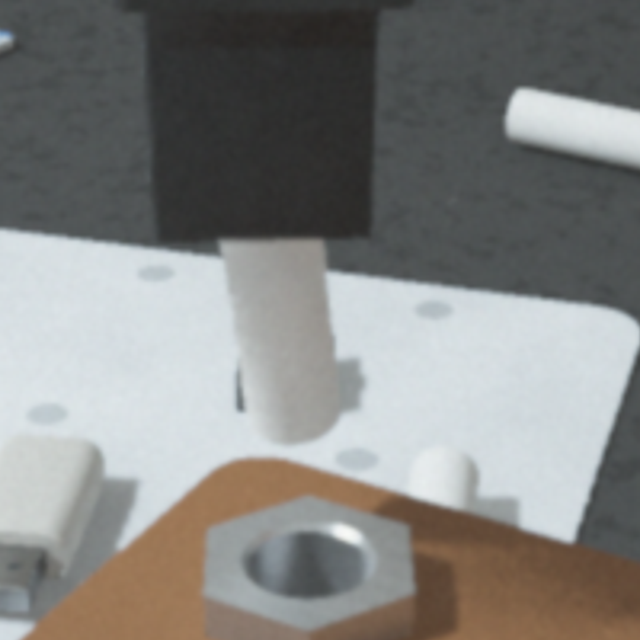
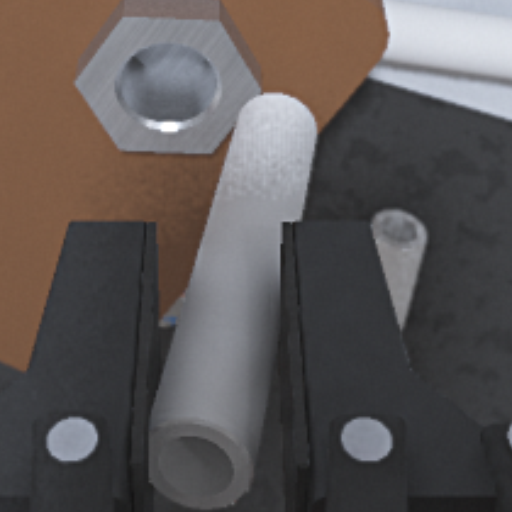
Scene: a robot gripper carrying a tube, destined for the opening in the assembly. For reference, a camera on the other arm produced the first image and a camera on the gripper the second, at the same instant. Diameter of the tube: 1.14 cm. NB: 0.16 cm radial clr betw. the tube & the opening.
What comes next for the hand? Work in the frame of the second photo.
Swing the tube's back end 10° to the right and 5° away from the viewer, pivoting on its tip. Move the tube 15.8 mm to the left. Then guide it straight in.
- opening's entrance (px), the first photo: (308, 559)
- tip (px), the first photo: (294, 414)
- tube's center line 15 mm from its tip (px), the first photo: (281, 314)
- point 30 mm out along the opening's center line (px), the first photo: (304, 331)
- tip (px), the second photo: (276, 128)
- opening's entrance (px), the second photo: (168, 87)
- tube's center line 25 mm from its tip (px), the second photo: (250, 240)
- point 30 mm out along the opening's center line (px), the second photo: (159, 229)
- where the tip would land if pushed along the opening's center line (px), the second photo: (273, 83)
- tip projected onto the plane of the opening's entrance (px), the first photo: (295, 488)
